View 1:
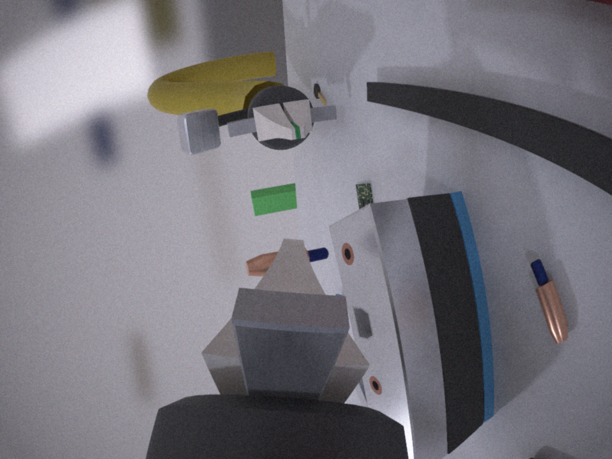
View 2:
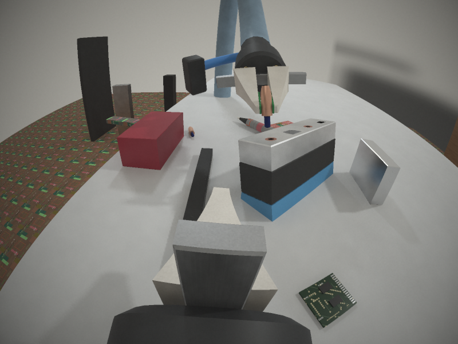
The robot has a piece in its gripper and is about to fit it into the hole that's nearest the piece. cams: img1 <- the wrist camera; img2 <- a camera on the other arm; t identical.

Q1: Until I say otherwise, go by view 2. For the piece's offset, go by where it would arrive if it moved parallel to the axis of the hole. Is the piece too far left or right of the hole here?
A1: left
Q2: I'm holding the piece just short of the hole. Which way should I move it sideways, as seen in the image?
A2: Right.
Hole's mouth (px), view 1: (347, 254)
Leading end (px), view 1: (326, 252)
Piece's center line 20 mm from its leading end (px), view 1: (286, 261)
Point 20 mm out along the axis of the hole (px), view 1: (310, 262)
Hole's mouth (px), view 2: (270, 139)
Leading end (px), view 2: (267, 127)
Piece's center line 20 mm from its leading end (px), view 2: (266, 105)
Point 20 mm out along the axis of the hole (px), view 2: (270, 117)
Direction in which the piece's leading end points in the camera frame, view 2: [0.08, 0.91, 0.40]
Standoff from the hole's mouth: 11.5 mm
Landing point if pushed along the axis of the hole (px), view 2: (268, 139)
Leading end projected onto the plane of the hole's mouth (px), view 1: (347, 248)
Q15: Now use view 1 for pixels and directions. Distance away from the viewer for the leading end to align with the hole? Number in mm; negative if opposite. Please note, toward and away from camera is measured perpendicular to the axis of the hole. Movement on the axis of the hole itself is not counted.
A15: 1.2
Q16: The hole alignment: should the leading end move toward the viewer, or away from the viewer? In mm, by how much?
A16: 1.2 mm away
